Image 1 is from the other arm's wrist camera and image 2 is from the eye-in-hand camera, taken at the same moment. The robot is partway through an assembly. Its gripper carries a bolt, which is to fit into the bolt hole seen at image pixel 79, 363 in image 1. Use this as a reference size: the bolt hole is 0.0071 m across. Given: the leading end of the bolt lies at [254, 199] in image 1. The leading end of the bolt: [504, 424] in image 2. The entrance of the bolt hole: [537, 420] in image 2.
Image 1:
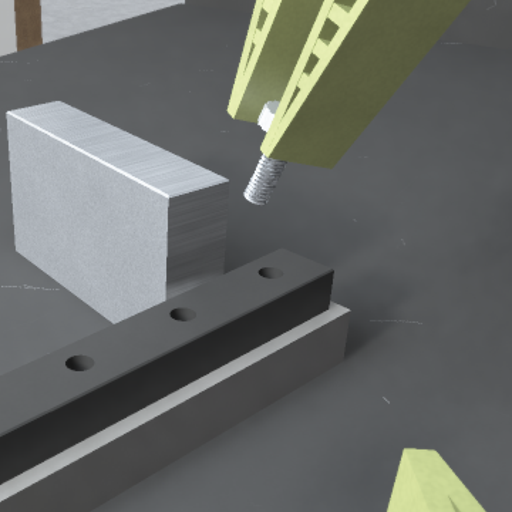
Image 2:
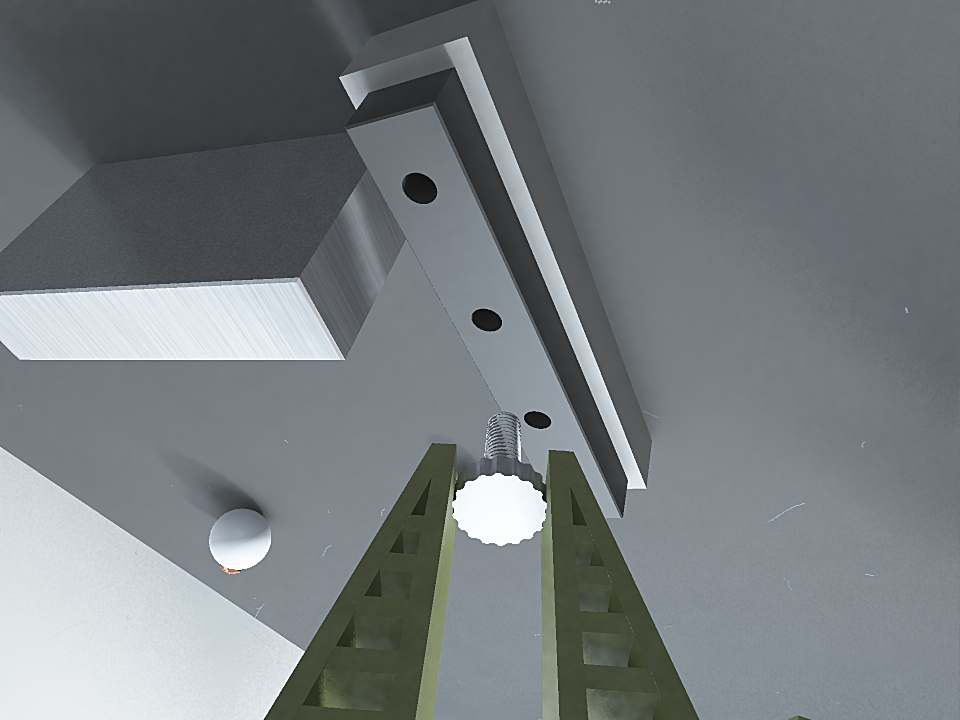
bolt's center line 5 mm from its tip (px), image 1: [263, 180]
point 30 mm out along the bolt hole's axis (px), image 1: [76, 250]
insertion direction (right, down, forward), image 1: [0.02, 0.86, 0.51]
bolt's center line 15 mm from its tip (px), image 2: [501, 481]
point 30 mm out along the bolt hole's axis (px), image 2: [511, 523]
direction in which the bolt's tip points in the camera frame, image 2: [0.06, -0.52, 0.85]
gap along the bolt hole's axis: 35.5 mm
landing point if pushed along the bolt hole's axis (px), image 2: [543, 289]
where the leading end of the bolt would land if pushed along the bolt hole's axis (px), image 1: [244, 328]

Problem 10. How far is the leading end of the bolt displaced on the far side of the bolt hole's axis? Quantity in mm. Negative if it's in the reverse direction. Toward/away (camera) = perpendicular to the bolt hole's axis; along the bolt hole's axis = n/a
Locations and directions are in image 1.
18.2

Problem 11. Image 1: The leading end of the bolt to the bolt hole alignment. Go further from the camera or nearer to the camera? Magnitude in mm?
18.2 mm nearer

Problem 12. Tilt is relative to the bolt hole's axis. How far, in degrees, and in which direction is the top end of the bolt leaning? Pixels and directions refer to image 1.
19.7° to the right

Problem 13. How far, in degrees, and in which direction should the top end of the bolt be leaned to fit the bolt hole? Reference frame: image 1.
19.7° to the left

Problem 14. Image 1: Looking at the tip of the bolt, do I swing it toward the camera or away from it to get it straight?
Toward

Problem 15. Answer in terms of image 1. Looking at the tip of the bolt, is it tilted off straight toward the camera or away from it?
Away
